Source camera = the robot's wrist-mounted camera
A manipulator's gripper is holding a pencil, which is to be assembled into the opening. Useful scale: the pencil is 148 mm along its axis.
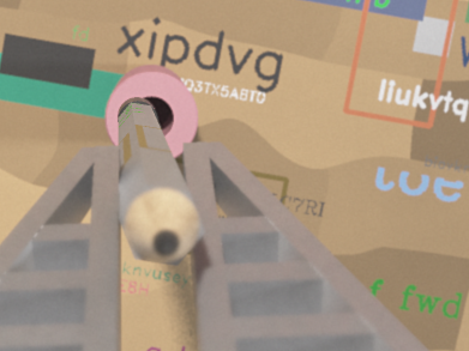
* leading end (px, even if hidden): [136, 115]
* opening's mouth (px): [151, 118]
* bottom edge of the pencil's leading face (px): [136, 130]
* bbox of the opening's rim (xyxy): [129, 96, 173, 140]
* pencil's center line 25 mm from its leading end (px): [138, 125]
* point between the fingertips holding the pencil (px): [151, 162]
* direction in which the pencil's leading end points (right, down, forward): [-0.01, -0.09, 1.00]
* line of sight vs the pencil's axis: 4.7°
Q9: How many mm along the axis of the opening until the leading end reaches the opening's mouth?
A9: Hard to tell from nearly end-on: about 20 to 48 mm. A side view would help.
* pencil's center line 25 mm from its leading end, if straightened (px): [135, 125]
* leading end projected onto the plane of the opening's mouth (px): [137, 105]
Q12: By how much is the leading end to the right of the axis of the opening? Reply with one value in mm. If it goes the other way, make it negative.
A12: -3.5
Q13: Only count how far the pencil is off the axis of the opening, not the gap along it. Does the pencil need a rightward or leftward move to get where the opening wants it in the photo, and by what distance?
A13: Rightward, 3.5 mm
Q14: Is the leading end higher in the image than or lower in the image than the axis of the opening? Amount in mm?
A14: 3.2 mm higher
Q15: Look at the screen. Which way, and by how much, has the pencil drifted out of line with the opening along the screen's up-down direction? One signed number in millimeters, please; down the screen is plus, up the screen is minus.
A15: -3.2 mm
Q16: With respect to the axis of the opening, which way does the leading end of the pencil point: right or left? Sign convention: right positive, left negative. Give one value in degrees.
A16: -1.6
